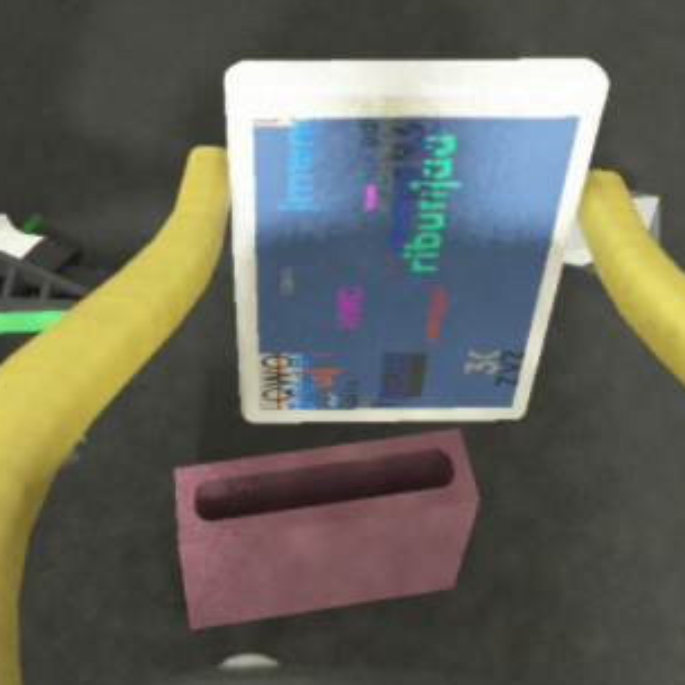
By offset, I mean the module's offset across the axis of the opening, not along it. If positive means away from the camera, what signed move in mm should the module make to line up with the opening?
-2.5 mm
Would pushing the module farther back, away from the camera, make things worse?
Yes
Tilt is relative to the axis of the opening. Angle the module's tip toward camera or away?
away
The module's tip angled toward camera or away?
toward
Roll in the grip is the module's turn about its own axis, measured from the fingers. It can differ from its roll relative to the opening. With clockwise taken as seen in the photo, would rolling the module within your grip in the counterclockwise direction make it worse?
Yes
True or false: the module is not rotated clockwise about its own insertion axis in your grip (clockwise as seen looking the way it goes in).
True
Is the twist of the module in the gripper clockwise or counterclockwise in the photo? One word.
counterclockwise
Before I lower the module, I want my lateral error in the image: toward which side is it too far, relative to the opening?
The right.
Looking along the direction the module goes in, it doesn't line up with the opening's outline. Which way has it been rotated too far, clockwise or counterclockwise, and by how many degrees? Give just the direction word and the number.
clockwise 8
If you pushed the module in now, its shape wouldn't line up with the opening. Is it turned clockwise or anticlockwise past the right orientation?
It's turned clockwise past it.
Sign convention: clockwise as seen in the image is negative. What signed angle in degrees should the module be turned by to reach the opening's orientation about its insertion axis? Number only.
8
